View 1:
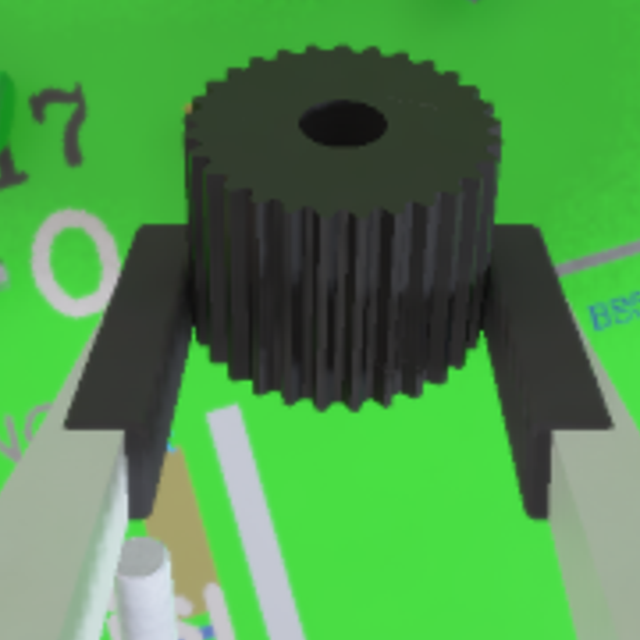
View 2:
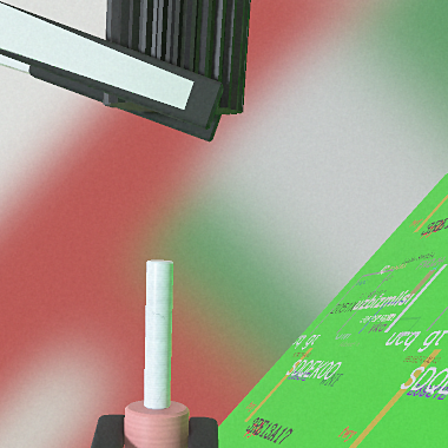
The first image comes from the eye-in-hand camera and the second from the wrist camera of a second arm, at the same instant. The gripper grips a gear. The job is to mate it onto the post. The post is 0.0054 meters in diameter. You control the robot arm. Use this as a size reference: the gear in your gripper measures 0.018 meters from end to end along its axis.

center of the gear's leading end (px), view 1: (337, 309)
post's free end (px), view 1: (139, 557)
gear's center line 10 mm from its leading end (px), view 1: (340, 212)
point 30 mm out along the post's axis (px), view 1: (109, 314)
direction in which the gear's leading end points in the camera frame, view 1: [-0.02, 0.83, 0.56]
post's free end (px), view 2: (160, 261)
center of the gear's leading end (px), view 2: (173, 108)
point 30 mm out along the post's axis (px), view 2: (163, 106)
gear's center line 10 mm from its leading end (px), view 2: (176, 47)
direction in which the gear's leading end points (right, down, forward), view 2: [-0.05, 0.97, 0.22]
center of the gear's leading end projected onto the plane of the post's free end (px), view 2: (169, 269)
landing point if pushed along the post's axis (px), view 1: (337, 530)
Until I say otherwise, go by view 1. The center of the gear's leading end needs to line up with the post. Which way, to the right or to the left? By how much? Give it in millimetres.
18.5 mm left
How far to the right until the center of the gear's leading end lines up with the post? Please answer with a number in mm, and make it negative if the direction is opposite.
-18.5
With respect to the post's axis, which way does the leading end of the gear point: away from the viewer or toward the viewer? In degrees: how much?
1.6° toward
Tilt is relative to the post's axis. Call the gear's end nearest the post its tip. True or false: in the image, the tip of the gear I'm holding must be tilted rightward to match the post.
True
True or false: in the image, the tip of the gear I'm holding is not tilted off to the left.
False
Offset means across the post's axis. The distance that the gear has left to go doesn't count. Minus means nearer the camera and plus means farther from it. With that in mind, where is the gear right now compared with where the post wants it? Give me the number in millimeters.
+1.2 mm
